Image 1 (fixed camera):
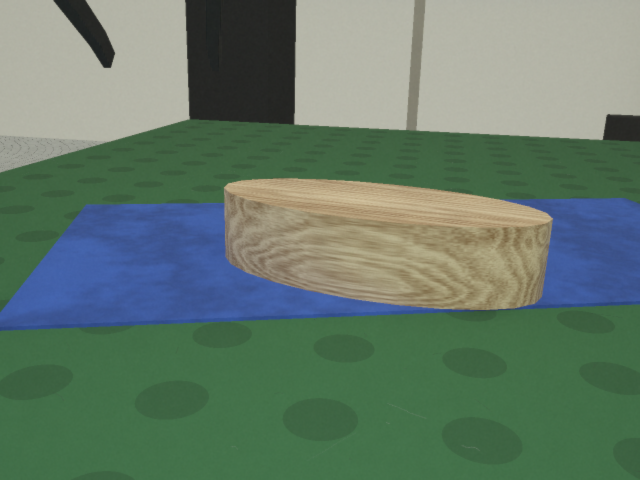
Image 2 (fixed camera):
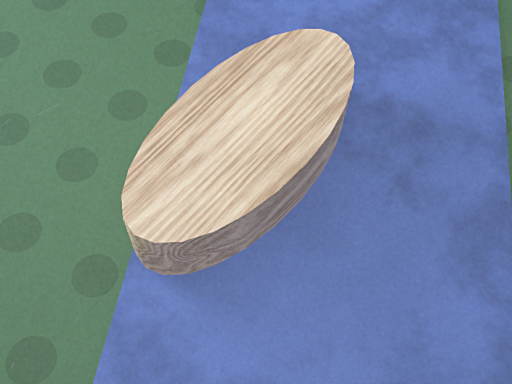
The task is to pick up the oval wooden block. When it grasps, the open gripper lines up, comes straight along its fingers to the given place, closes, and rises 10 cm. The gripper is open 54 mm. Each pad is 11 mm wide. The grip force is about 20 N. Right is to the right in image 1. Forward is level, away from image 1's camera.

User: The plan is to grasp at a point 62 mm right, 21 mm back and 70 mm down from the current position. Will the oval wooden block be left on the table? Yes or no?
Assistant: Yes
